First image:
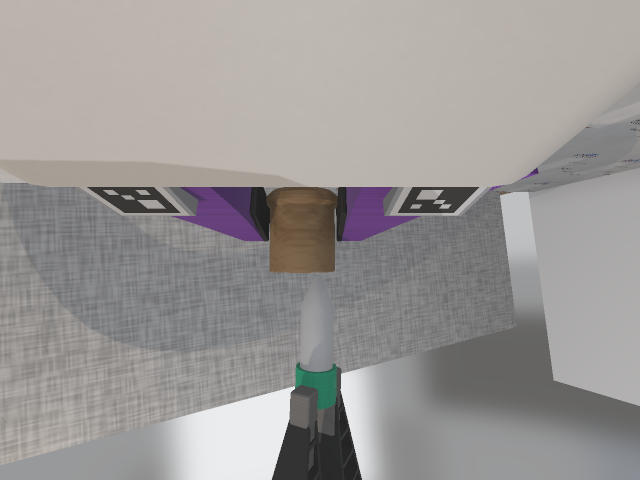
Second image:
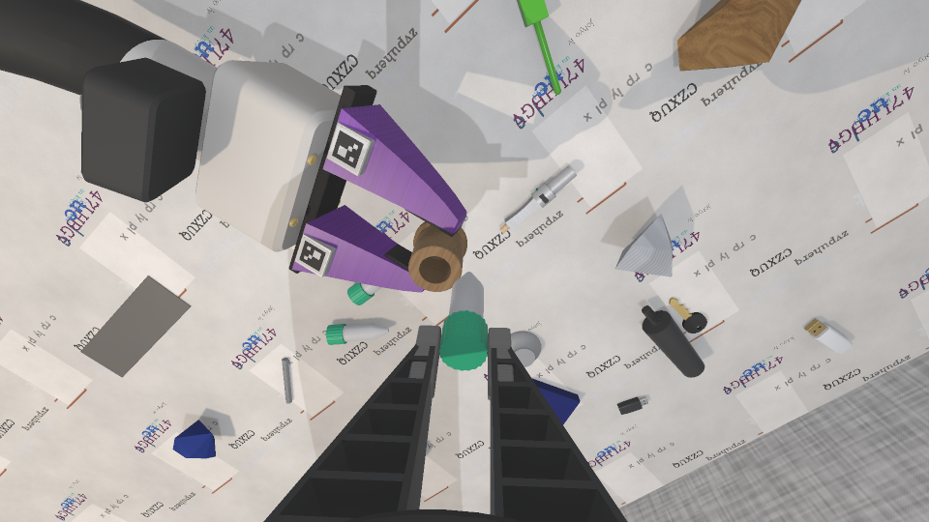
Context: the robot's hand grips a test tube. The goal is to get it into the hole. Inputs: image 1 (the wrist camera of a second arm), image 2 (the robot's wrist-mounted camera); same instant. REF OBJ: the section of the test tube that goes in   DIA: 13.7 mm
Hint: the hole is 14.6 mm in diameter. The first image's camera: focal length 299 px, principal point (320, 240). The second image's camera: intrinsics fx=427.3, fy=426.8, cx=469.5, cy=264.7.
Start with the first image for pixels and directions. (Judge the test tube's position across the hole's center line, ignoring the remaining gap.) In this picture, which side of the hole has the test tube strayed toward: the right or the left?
It has strayed toward the right.

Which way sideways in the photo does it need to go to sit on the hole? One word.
left

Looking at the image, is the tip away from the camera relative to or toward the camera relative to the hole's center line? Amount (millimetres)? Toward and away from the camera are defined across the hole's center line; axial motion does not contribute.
Away, 14.3 mm

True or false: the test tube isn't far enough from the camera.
False

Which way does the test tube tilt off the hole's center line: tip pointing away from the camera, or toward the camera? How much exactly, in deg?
0°

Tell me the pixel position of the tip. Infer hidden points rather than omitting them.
(318, 275)

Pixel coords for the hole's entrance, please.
(302, 271)

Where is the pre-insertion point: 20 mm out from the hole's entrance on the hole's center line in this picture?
(302, 325)

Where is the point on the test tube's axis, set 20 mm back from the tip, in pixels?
(317, 323)

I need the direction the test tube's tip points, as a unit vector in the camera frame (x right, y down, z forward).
[0.02, -1.00, 0.07]

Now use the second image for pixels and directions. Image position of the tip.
(469, 274)

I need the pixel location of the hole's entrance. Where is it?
(435, 270)

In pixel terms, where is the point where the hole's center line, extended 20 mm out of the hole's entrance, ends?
(430, 294)

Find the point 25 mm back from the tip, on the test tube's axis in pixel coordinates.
(466, 308)

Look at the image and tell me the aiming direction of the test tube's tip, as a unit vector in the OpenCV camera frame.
[0.04, -0.52, 0.85]

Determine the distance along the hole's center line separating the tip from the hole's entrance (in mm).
2.3 mm

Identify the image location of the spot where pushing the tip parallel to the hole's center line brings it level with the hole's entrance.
(469, 272)

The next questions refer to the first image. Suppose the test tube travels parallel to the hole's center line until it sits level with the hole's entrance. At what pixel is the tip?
(318, 270)
